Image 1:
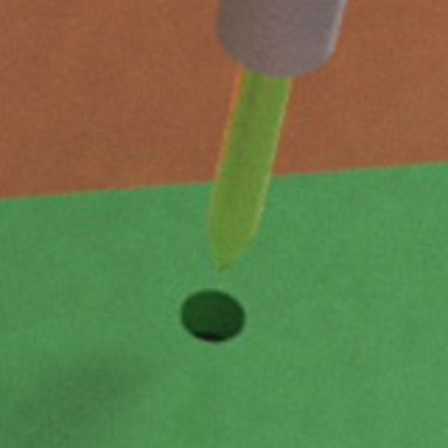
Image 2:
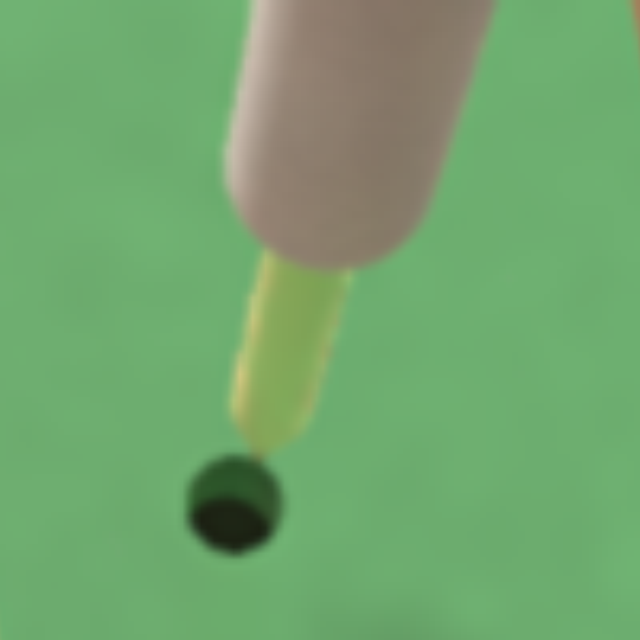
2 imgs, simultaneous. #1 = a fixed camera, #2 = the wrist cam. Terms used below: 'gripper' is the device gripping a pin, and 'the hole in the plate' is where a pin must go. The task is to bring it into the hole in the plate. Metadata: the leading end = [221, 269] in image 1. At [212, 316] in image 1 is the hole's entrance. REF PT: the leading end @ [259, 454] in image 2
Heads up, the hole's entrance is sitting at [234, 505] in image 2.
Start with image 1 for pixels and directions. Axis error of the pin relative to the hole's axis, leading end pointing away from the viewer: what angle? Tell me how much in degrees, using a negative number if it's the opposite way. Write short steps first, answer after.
Leading end at [221, 269]
30 mm back along its center line: [272, 40]
If it were straight, that would be at [264, 35]
The difference has a component of 3.6 px toward the viewer
At about 9.58 px/mm, that's 3.6 / 9.58 = 0.4 mm
Its top leans asin(0.4 / 30) = 1° that way, so its leading end points away from the viewer
Answer: 1

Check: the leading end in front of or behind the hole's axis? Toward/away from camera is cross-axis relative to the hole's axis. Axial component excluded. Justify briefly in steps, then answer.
Image 1: leading end at [221, 269], hole at [212, 316]
Image 2: leading end at [259, 454], hole at [234, 505]
Let g be the gap along the axis, d the offset away from image 1's camera, and s the offset to the right in image 1
s ≈ 0.0 mm
In image 1 it looks 4.0 mm out along the axis: 0.61 g + 0.8 d = 4.0
In image 2 it looks 0.7 mm across the axis (right is positive): -1.0 d - 0.09 s = 0.7
Solving: g = 7.5 mm, d = -0.7 mm
Answer: In front
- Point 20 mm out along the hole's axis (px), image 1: [239, 170]
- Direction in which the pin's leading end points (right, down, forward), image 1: [-0.01, 0.62, 0.79]
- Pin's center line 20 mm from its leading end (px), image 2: [302, 284]
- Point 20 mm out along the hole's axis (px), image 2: [266, 358]
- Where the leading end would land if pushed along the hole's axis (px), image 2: [247, 507]
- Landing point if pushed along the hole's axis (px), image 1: [211, 322]

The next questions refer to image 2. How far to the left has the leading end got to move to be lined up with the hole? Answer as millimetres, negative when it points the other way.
0.7

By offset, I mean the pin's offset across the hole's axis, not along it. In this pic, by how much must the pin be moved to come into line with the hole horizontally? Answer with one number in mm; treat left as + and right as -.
+0.7 mm
